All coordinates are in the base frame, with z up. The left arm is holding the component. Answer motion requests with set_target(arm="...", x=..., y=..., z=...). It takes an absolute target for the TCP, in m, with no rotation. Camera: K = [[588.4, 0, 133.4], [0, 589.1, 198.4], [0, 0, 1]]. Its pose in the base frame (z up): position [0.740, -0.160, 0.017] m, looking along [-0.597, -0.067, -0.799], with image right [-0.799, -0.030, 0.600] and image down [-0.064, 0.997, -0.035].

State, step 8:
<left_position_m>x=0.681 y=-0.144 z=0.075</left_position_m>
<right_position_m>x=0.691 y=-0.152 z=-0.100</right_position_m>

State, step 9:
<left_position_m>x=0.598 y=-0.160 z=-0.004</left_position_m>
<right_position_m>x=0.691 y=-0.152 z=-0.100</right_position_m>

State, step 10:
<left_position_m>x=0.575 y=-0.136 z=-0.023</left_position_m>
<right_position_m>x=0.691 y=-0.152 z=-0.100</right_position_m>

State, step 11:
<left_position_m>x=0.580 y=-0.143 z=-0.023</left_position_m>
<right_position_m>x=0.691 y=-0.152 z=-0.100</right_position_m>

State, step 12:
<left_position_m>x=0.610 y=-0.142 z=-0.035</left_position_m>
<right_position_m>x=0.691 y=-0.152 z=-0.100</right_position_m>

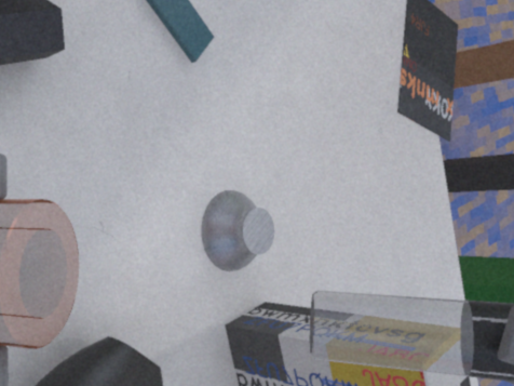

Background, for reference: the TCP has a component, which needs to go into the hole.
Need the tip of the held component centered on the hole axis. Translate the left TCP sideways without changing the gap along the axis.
set_target(arm="left", x=0.639, y=-0.152, z=-0.019)
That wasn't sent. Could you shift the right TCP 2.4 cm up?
set_target(arm="right", x=0.691, y=-0.152, z=-0.076)
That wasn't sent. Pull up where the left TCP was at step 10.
x=0.575 y=-0.136 z=-0.023
